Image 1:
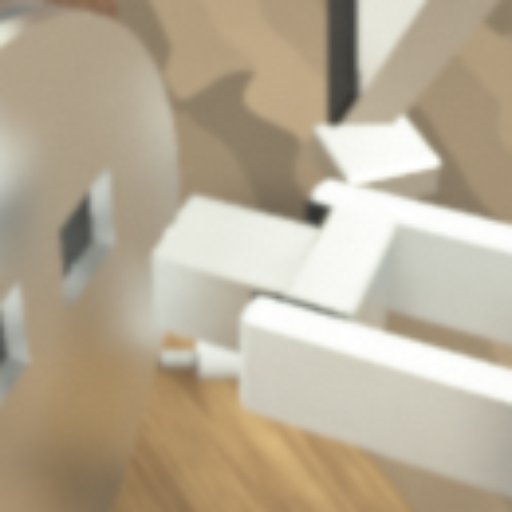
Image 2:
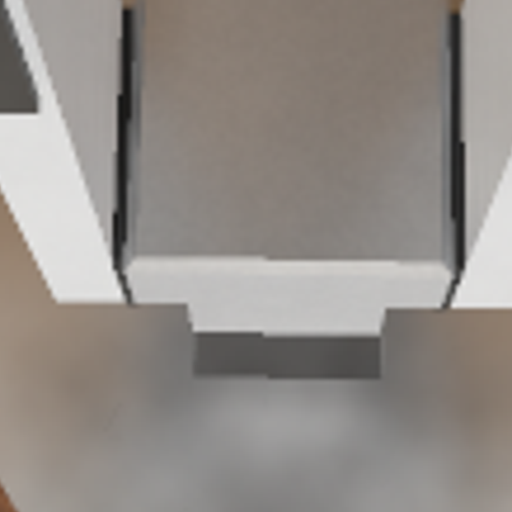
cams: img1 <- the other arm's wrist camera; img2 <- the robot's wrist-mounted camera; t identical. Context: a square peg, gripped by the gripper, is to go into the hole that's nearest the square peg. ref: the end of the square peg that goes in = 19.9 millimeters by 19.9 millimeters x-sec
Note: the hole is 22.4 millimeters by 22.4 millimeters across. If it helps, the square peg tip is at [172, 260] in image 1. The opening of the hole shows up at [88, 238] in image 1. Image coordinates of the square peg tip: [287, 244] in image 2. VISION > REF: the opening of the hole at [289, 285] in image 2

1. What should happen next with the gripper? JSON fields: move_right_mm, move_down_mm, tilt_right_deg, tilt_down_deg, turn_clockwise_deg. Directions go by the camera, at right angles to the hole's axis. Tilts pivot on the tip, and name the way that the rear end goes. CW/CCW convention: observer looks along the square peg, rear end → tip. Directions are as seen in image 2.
{"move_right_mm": 0.4, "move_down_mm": -0.1, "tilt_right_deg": 0, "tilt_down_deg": 0, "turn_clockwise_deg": 0}
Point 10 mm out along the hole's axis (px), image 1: [131, 250]
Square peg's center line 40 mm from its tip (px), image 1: [361, 316]
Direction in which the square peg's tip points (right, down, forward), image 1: [-0.89, -0.25, 0.39]
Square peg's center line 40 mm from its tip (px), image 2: [290, 120]
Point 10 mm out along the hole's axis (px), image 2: [290, 264]
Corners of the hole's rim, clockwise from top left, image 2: [198, 193], [383, 196], [382, 380], [193, 376]
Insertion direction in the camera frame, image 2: [0.03, 0.17, 0.98]
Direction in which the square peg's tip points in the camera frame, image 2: [0.03, 0.18, 0.98]
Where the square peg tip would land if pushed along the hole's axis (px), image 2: [286, 286]
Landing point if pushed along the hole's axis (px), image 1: [88, 236]
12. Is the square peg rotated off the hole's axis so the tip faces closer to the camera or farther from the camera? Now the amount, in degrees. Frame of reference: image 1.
0°
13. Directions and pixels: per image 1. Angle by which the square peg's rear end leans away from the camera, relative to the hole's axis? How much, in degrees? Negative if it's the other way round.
0
